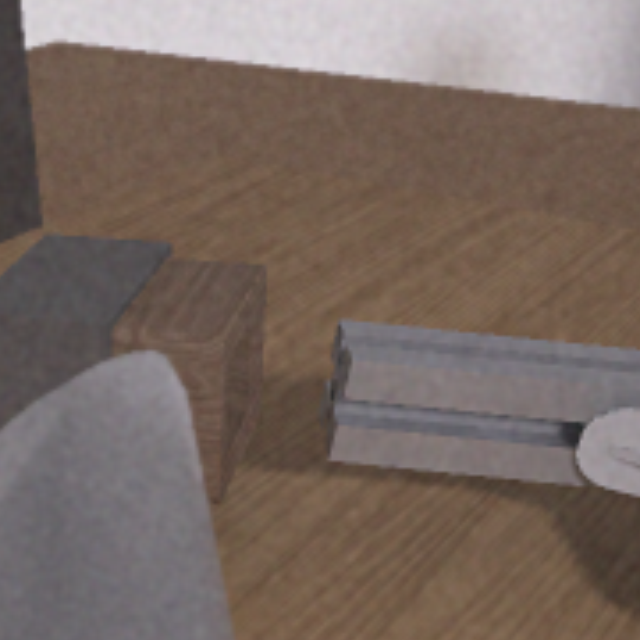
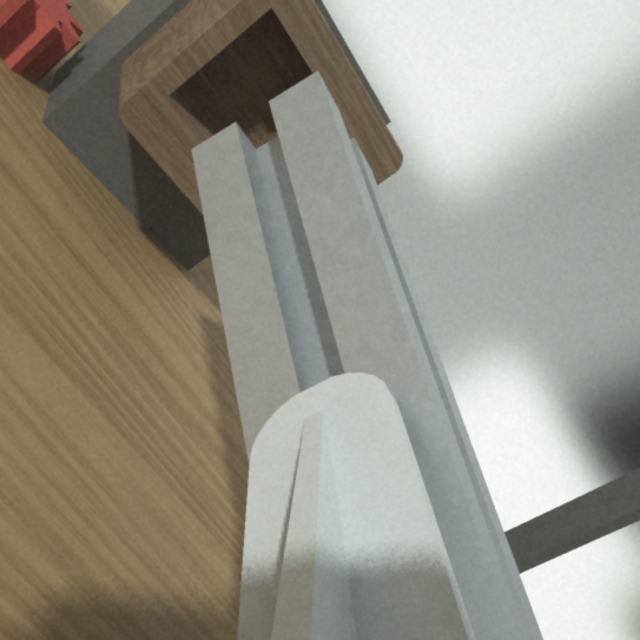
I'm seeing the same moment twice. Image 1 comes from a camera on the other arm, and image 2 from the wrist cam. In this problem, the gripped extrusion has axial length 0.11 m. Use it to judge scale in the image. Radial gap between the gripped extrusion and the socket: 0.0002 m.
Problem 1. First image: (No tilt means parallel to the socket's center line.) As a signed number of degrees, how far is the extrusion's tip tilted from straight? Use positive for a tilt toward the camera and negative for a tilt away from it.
+16.5°

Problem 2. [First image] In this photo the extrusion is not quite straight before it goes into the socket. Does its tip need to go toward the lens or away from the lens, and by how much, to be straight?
Away from the lens, 16.5°

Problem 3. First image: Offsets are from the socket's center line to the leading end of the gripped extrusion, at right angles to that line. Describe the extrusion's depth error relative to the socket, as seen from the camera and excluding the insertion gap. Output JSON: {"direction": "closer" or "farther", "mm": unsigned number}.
{"direction": "farther", "mm": 2}

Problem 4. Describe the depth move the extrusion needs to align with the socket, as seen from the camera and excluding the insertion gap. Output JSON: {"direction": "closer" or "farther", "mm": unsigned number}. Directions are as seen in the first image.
{"direction": "closer", "mm": 2}

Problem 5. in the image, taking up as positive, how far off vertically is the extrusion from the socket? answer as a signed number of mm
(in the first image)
+3 mm

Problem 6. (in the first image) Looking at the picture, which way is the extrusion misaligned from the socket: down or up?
Up
